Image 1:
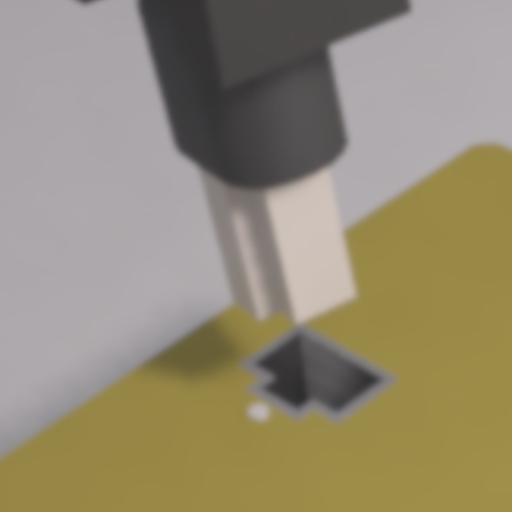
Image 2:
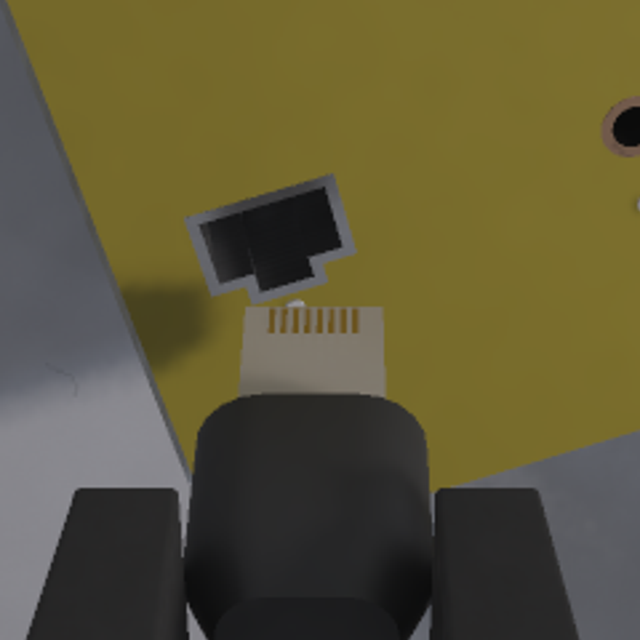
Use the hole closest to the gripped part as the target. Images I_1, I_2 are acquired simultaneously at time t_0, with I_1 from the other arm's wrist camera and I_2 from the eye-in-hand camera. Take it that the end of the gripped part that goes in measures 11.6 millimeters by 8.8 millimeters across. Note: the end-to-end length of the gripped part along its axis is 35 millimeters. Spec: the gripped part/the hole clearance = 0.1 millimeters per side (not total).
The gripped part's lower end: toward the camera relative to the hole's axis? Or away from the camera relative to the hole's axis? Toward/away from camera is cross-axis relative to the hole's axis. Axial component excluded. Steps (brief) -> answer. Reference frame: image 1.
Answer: Image 1: tip at [295, 290], hole at [318, 371]
Image 2: tip at [314, 336], hole at [271, 235]
Let g be the gap along the axis, d the offset away from image 1's camera, and s the offset to the right in image 1
s ≈ -1.3 mm
In image 1 it looks 7.9 mm out along the axis: 0.77 g + 0.64 d = 7.9
In image 2 it looks 9.2 mm out along the axis: 0.54 g - 0.53 d - 0.66 s = 9.2
Solving: g = 12.6 mm, d = -2.9 mm
Final answer: Toward

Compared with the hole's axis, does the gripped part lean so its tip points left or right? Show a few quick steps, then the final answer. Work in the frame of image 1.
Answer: Tip at [295, 290]
20 mm back along its center line: [249, 95]
If it were straight, that would be at [275, 107]
The difference has a component of 24.4 px left
At about 11.35 px/mm, that's 24.4 / 11.35 = 2.1 mm
Its rear end leans asin(2.1 / 20) = 6° that way, so its tip points right
Final answer: Right

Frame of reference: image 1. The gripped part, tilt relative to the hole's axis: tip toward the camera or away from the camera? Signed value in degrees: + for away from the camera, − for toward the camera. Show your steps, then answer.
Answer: If it were straight, the gripped part would be seen about 53° from end-on
It's seen about 61° from end-on
Its rear end leans 61 - 53 = 8° away from the camera, so its tip points toward the camera
Final answer: -8

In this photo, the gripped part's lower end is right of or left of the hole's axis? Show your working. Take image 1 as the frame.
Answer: Tip at [295, 290], hole at [318, 371]
Gap along the axis ≈ 12.7 mm
Pushed straight in, it lands at [307, 391]
Its miss has a component of 13.1 px left
Scale that way ≈ 9.95 px/mm
Offset = 13.1 / 9.95 = 1.3 mm
Final answer: Left

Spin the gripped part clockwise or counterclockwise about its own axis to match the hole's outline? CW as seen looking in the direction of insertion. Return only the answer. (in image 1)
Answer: Counterclockwise

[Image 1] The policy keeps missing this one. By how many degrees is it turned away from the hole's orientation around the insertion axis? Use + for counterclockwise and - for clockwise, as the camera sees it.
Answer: -14°

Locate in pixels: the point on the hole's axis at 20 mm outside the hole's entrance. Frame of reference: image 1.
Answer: [300, 206]

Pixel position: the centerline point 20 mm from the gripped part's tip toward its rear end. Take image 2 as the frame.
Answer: [310, 495]

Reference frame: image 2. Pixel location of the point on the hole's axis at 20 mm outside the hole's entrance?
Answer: [303, 364]

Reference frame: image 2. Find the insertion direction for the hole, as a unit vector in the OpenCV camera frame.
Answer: [-0.17, -0.53, 0.83]

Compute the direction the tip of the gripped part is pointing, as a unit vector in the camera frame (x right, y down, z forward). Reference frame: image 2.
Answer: [0.00, -0.56, 0.83]

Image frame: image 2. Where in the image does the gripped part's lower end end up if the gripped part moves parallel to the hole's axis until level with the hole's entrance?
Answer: [293, 257]

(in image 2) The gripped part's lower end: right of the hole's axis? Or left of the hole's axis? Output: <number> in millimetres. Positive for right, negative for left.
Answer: 1.5

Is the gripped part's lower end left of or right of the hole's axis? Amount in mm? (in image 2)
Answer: Right, 1.5 mm

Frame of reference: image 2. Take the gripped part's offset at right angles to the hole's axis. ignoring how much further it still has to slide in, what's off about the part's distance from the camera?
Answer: it's too far

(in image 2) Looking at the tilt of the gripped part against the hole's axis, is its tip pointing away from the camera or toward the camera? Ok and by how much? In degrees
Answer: 0°
